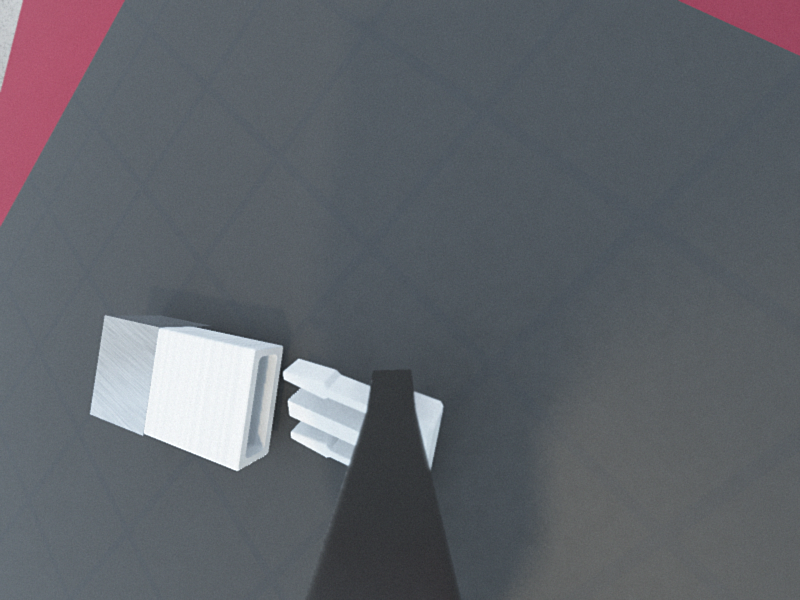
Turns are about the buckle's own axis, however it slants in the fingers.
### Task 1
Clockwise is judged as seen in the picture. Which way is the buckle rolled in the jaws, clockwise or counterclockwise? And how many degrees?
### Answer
6.6° counterclockwise
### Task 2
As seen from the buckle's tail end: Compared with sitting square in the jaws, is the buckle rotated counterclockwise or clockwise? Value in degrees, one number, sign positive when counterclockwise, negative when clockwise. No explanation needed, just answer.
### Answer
+6.6
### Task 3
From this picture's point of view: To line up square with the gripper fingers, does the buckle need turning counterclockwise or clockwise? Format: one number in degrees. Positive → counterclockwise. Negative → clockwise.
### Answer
-6.6
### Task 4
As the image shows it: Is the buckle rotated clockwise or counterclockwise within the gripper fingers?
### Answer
counterclockwise
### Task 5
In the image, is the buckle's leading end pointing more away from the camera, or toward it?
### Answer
away
